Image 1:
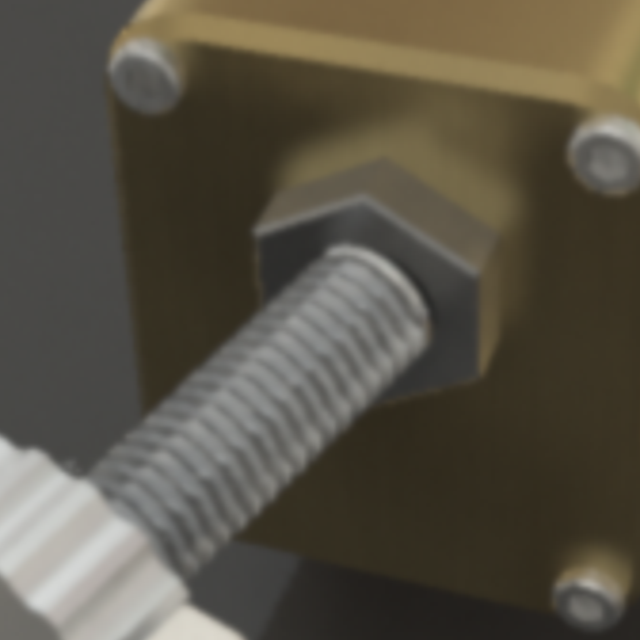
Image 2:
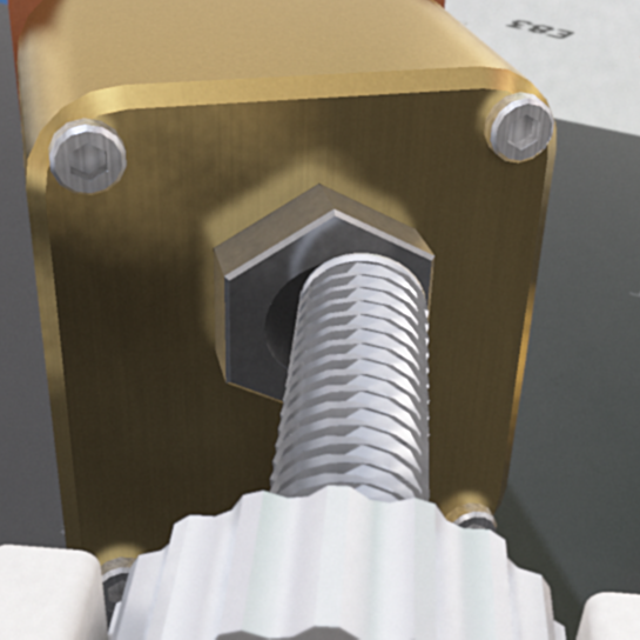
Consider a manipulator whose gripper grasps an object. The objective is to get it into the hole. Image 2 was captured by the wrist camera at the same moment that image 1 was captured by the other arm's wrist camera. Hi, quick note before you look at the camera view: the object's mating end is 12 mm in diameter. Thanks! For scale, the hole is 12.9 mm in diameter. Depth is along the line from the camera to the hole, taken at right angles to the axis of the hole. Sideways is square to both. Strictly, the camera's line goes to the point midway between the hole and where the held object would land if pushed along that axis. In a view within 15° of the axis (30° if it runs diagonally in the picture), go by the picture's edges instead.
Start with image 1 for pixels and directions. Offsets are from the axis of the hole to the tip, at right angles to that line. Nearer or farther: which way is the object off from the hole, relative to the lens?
Nearer

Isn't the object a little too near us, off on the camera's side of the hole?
Yes

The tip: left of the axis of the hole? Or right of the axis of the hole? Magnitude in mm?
0 mm

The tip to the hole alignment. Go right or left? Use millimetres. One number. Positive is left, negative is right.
0

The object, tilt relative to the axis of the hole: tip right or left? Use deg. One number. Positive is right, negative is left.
15

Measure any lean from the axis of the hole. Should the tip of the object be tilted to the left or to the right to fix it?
The tip should be tilted to the left.

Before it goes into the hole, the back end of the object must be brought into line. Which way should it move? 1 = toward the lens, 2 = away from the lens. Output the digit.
1
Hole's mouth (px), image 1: (365, 307)
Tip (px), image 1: (375, 301)
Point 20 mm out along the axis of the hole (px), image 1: (283, 455)
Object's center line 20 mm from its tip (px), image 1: (223, 445)
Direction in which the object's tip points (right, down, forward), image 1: [0.63, -0.60, 0.49]
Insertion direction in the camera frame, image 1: [0.36, -0.62, 0.69]
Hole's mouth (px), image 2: (330, 321)
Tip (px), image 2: (363, 304)
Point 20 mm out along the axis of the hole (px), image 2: (394, 449)
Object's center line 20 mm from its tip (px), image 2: (352, 455)
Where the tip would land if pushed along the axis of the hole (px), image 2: (353, 286)
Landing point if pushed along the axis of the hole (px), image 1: (388, 278)
